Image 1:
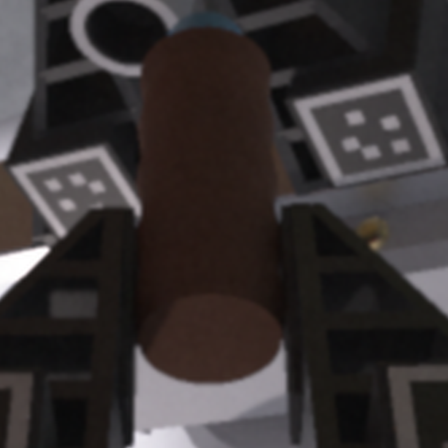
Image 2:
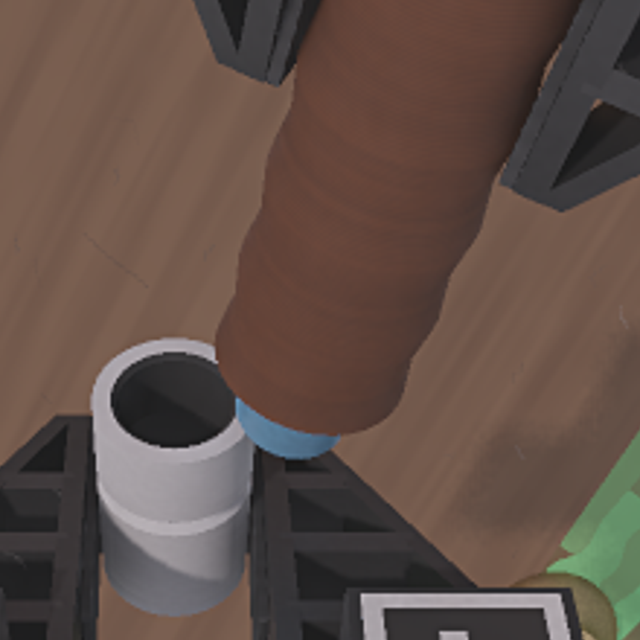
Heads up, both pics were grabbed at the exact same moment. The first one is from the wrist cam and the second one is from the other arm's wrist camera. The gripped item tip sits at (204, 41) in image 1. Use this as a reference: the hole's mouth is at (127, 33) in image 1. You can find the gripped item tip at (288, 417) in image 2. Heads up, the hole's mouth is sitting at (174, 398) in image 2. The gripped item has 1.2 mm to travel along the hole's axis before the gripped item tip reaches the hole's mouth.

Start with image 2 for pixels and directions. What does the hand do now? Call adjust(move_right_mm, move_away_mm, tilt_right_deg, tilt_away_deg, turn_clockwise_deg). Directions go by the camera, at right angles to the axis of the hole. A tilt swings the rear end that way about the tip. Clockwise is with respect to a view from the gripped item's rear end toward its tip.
adjust(-9.3, 2.5, -10, 0, 0)
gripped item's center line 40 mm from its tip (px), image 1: (209, 300)
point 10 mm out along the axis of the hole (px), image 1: (111, 92)
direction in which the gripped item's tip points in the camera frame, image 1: [-0.02, -0.77, 0.63]
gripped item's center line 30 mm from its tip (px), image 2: (403, 113)
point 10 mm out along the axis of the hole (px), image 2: (174, 311)
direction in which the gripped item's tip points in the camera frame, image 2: [-0.18, 0.59, 0.78]
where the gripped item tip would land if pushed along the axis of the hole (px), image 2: (287, 427)
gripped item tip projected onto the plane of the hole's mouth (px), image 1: (206, 34)
